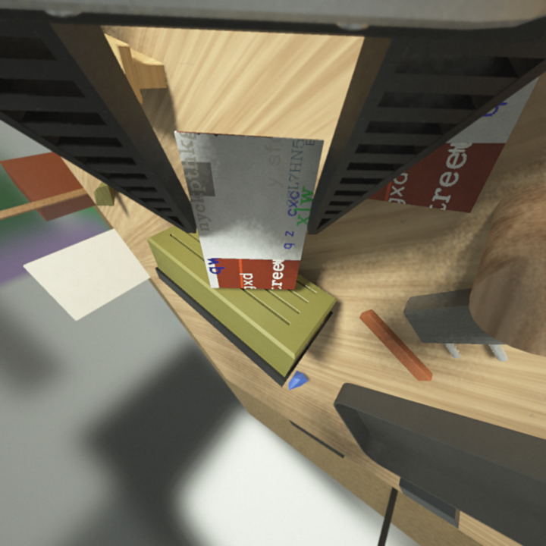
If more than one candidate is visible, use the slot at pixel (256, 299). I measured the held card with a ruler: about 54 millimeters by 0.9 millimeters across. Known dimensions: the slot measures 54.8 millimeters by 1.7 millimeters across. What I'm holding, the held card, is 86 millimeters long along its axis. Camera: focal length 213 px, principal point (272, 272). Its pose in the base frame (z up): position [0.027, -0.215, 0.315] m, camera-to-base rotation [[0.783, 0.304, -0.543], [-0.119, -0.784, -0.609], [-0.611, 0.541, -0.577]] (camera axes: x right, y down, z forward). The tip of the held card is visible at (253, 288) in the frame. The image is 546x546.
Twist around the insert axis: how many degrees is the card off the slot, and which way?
39°, counterclockwise
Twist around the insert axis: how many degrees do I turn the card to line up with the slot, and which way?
39°, clockwise
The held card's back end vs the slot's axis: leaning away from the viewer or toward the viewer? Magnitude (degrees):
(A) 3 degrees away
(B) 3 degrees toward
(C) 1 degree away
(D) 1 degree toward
A
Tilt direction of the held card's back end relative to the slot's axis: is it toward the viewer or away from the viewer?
Away
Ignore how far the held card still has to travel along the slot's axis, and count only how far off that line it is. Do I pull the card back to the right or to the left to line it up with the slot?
right
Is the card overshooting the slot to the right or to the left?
left
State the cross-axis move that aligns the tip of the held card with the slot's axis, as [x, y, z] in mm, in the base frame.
[4.5, -1.4, 1.9]
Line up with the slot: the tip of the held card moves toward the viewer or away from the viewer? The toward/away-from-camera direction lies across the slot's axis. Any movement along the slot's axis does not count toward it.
Toward
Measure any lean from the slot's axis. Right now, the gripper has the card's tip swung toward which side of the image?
Right
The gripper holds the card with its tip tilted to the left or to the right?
The tip is tilted to the right.
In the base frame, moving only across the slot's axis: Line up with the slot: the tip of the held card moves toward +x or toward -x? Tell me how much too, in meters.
+x, 0.0045 m
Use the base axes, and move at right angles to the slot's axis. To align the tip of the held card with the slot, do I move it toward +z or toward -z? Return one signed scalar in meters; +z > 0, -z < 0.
0.0019
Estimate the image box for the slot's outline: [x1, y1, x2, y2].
[226, 276, 289, 324]
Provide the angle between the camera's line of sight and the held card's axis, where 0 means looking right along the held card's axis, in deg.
40 degrees
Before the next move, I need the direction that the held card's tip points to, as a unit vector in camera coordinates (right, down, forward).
[-0.06, 0.69, 0.72]
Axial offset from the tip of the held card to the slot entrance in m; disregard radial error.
0.0057 m
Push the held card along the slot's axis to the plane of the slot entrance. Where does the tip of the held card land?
(252, 293)
